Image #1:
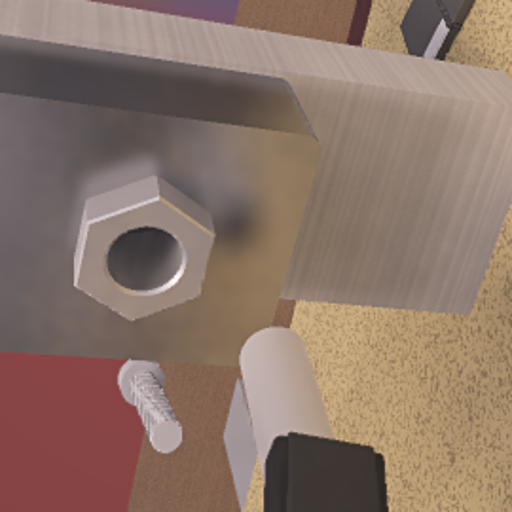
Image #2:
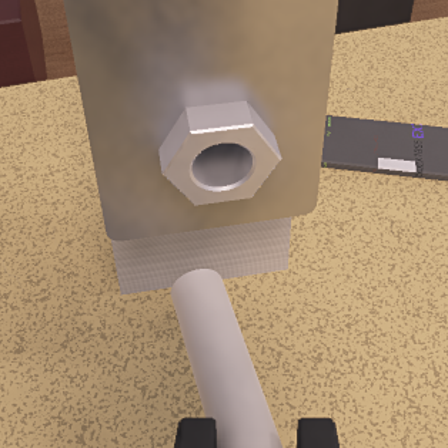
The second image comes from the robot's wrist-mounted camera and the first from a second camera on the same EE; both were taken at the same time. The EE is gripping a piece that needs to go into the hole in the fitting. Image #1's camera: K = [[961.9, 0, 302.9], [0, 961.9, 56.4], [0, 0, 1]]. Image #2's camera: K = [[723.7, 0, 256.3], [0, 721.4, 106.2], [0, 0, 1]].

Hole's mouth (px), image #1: [145, 261]
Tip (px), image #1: [273, 357]
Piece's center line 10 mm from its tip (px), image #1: [282, 392]
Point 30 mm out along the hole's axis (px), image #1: [159, 383]
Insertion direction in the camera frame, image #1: [-0.21, -0.37, 0.90]
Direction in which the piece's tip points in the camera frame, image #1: [-0.17, -0.25, 0.95]
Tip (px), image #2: [196, 287]
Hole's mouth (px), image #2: [223, 167]
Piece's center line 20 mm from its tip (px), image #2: [222, 368]
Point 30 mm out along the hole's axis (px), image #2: [250, 289]
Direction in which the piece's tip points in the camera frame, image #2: [-0.31, -0.57, 0.76]
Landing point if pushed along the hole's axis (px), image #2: [189, 241]
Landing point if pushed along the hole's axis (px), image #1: [260, 311]
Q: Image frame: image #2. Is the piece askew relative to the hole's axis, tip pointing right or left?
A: Left
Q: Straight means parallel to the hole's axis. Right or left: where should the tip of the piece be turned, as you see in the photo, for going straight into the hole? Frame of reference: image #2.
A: right
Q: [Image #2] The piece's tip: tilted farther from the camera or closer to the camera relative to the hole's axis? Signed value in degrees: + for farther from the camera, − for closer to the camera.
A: +3
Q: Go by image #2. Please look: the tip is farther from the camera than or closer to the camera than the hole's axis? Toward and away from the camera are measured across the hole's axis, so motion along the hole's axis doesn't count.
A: Farther
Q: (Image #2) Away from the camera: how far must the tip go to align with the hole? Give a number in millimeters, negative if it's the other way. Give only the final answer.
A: -21
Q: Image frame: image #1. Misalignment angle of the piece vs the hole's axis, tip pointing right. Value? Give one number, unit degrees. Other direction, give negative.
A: +1
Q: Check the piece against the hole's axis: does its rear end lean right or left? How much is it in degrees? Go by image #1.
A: 1° left
